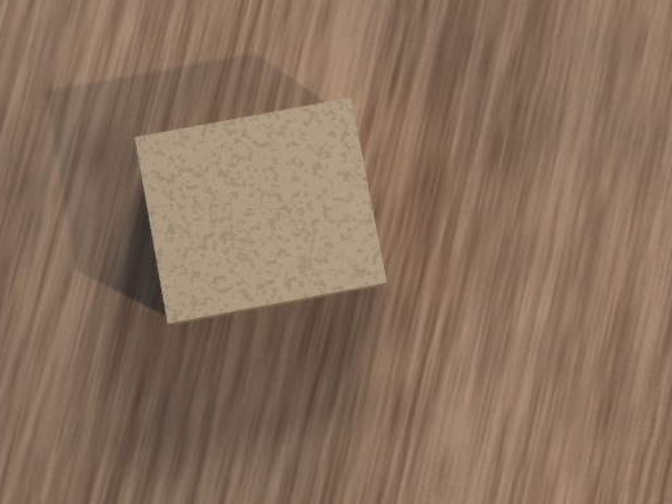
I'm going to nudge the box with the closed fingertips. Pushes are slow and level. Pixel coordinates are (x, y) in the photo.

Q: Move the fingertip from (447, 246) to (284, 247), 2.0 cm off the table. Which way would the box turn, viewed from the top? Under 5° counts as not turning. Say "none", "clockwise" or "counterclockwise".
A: clockwise
